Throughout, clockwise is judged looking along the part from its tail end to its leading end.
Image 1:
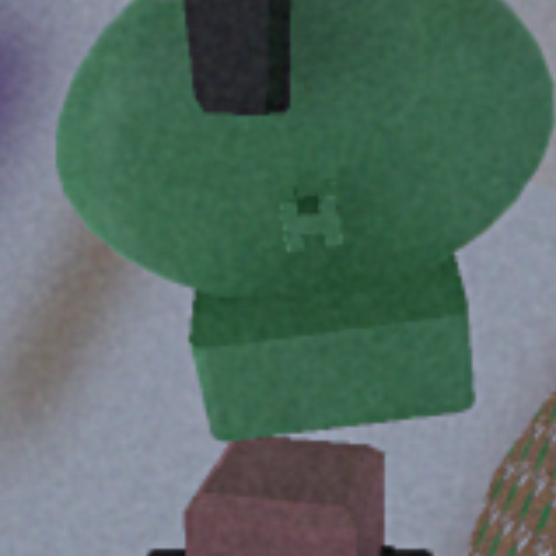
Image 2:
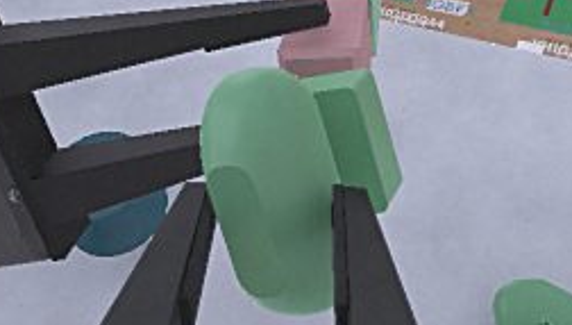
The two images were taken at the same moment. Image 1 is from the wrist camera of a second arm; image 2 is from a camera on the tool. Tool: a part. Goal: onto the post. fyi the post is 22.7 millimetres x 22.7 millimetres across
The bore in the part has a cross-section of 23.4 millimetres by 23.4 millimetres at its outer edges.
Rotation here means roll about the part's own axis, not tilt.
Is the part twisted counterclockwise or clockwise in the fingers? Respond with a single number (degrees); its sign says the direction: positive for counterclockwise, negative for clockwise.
+19
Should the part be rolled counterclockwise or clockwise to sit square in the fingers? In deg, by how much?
clockwise, 19°
